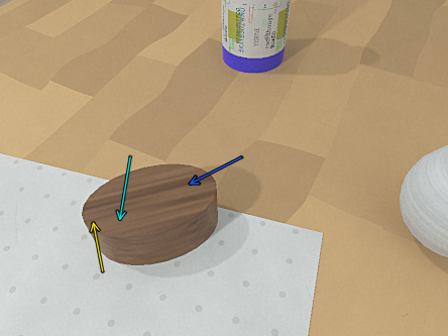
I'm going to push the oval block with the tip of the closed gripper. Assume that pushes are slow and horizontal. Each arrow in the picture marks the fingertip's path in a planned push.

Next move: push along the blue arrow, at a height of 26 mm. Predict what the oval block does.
It slides along with almost no turn.

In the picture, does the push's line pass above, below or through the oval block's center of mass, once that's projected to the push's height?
Through it

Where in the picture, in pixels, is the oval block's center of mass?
(155, 213)

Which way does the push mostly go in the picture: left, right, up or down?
left

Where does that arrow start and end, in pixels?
From (241, 157) to (190, 183)
